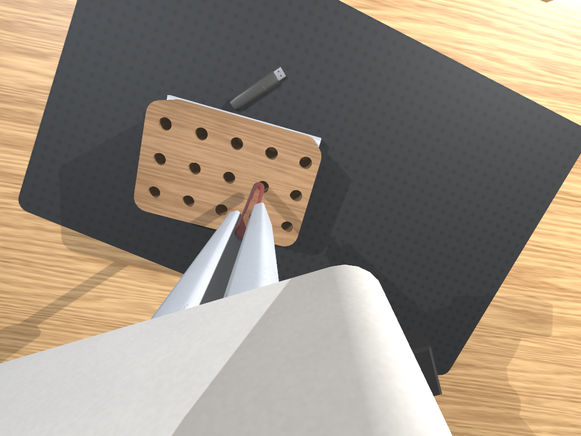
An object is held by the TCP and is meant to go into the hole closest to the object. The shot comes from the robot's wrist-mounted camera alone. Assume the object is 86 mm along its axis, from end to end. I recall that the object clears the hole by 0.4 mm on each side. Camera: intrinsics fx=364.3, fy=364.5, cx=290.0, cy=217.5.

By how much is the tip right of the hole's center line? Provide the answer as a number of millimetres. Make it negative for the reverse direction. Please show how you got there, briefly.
Tip at [258, 187], hole at [262, 187]
Gap along the axis ≈ 7.9 mm
Pushed straight in, it lands at [259, 184]
Its miss has a component of 2.9 px left
Scale that way ≈ 1.42 px/mm
Offset = 2.9 / 1.42 = 2.0 mm
Final answer: -2.0
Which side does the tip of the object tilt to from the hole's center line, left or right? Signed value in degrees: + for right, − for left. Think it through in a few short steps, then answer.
Tip at [258, 187]
50 mm back along its center line: [251, 209]
If it were straight, that would be at [251, 209]
The difference has a component of 0.0 px left
At about 1.81 px/mm, that's 0.0 / 1.81 = 0.0 mm
Its tail end leans asin(0.0 / 50) = 0° that way
Final answer: 0
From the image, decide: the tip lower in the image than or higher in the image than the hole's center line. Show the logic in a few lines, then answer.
Tip at [258, 187], hole at [262, 187]
Gap along the axis ≈ 7.9 mm
Pushed straight in, it lands at [259, 184]
Its miss has a component of 2.2 px up in the image
Scale that way ≈ 1.39 px/mm
Offset = 2.2 / 1.39 = 1.6 mm
Final answer: higher
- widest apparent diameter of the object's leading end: 11 px
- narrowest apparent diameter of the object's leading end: 10 px
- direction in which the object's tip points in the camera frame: [0.00, -0.32, 0.95]
